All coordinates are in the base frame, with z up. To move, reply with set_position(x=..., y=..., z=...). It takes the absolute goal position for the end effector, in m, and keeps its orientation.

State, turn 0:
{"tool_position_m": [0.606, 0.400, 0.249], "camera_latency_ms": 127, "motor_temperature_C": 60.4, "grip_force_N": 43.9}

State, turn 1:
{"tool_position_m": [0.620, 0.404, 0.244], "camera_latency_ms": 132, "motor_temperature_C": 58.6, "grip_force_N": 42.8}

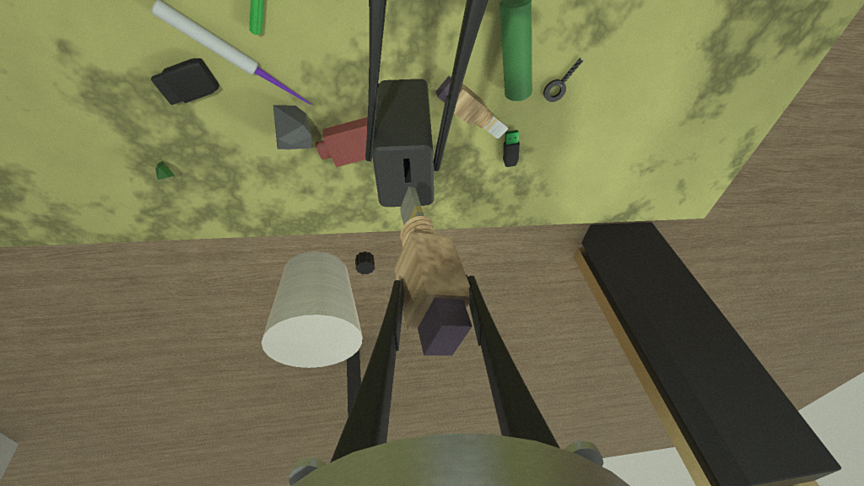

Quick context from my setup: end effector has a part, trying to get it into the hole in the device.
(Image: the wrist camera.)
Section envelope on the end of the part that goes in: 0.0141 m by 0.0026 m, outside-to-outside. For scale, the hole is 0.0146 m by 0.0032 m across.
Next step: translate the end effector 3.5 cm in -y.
set_position(x=0.620, y=0.369, z=0.244)
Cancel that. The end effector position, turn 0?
[0.606, 0.400, 0.249]
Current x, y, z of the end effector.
[0.620, 0.404, 0.244]
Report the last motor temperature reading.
58.6 C
